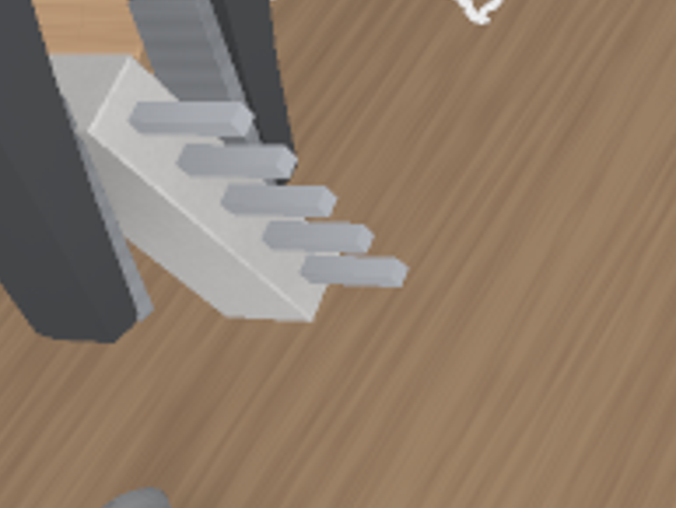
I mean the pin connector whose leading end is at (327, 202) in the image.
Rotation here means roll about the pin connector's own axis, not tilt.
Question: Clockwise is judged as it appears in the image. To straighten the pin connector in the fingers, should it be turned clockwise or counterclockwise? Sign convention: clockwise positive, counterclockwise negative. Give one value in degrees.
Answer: 27
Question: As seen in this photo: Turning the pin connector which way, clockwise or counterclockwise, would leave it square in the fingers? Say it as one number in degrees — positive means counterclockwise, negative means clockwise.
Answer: -27
